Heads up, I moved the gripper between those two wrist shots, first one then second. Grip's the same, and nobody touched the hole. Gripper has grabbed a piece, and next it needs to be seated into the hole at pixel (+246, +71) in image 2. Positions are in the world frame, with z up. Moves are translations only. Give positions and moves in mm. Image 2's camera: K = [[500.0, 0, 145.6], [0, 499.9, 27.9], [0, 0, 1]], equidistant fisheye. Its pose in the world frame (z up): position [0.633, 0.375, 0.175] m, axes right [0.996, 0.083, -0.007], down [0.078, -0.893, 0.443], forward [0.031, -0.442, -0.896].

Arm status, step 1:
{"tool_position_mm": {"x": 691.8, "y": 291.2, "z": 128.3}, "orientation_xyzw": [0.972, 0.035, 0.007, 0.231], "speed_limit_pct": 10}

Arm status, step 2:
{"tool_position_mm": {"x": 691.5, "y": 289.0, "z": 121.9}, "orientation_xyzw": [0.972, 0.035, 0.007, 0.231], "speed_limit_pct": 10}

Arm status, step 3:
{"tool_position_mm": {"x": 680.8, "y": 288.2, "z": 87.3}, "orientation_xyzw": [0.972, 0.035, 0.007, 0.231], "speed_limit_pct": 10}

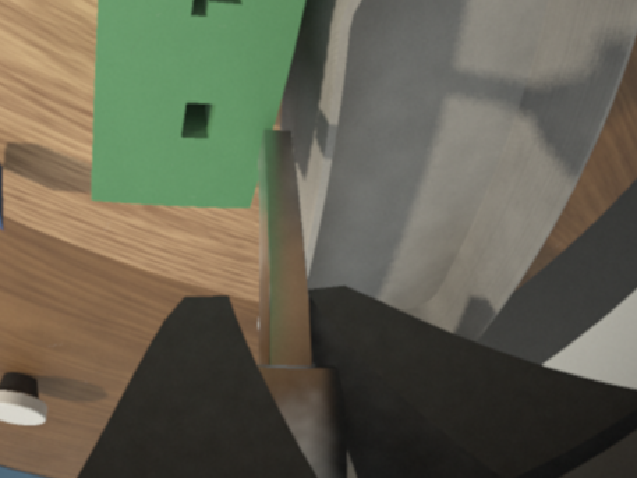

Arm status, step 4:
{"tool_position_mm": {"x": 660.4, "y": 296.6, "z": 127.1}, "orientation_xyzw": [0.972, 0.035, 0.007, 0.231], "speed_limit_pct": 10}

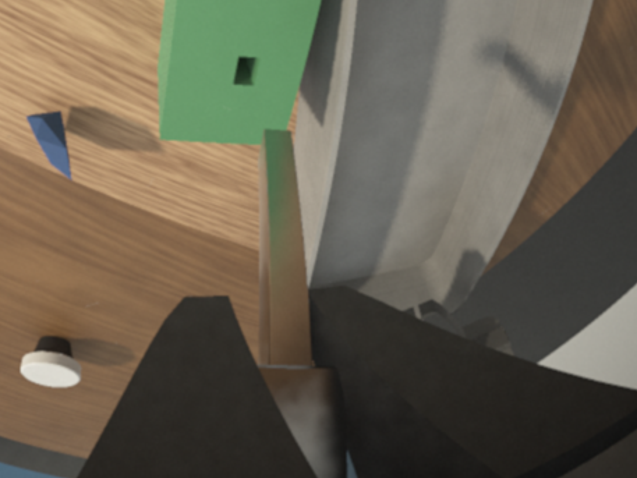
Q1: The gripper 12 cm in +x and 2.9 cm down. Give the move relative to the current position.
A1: {"x": 120.0, "y": 0.0, "z": -29.0}
